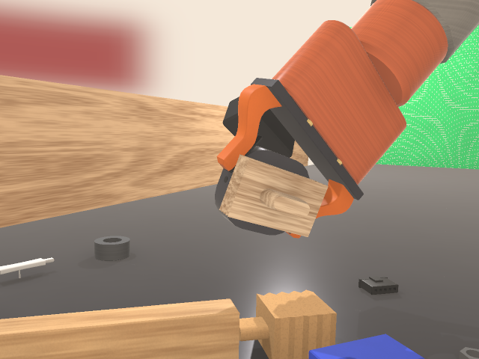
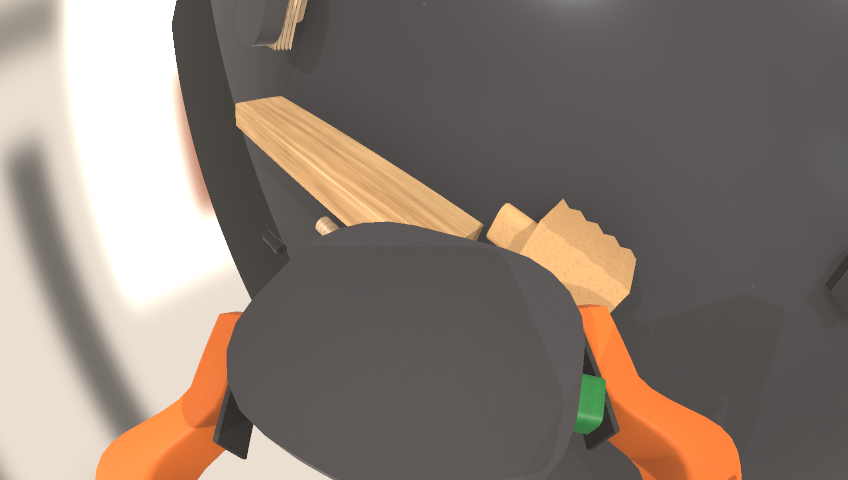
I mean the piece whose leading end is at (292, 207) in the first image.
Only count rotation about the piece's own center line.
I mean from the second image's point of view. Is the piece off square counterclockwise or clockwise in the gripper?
Clockwise
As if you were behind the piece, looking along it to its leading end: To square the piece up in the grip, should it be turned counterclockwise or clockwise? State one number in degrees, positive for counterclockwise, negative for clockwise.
25
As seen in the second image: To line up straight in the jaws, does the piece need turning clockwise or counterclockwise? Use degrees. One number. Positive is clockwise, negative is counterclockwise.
-25
